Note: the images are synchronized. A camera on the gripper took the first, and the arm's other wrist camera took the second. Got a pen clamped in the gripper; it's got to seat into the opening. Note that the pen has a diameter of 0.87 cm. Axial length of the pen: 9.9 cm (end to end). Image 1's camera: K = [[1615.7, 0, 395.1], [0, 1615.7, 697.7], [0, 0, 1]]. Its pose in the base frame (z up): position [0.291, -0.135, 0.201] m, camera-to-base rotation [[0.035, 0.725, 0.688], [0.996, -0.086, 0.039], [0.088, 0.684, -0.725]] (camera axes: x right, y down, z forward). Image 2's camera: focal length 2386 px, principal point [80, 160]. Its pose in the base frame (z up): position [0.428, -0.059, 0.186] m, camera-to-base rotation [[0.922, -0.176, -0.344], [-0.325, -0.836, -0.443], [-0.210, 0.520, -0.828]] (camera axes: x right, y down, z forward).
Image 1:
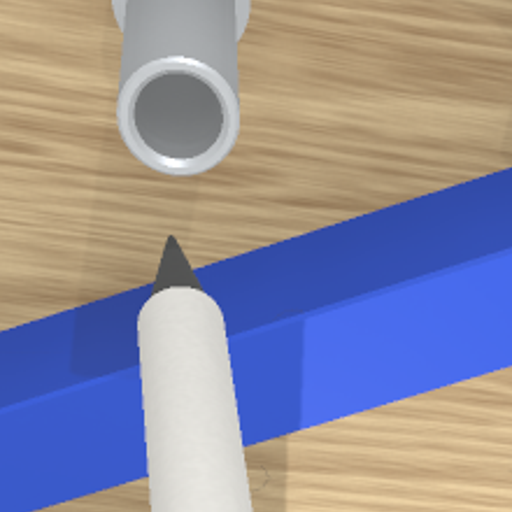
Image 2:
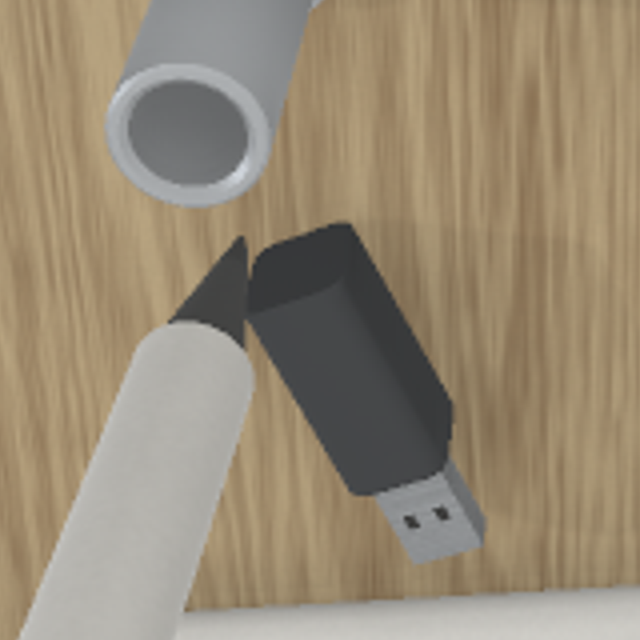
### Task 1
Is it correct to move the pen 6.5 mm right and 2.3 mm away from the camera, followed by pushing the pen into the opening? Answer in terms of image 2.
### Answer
No. That move goes the wrong way. Swing the pen's rear end 2 deg right and 3 deg away from the camera, pivoting on its leading end. Move the pen 6.5 mm left and 2.3 mm away from the camera. Then push it straight in.
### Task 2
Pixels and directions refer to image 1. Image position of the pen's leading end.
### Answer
[171, 239]
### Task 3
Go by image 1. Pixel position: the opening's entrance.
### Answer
[178, 119]
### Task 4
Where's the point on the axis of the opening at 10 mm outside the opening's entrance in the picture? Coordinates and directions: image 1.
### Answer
[177, 158]
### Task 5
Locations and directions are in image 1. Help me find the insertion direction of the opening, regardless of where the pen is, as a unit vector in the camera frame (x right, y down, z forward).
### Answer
[-0.09, -0.68, 0.72]
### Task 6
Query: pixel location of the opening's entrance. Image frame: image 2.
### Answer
[186, 139]
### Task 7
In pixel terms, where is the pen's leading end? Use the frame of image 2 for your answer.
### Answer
[241, 241]
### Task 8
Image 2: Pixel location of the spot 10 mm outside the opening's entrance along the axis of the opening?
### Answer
[164, 204]
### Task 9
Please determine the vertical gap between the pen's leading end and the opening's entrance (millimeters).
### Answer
15.1 mm
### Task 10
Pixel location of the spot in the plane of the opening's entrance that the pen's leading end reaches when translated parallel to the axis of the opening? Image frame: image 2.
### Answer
[269, 139]
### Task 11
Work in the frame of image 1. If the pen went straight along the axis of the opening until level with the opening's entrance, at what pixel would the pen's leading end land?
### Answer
[172, 176]
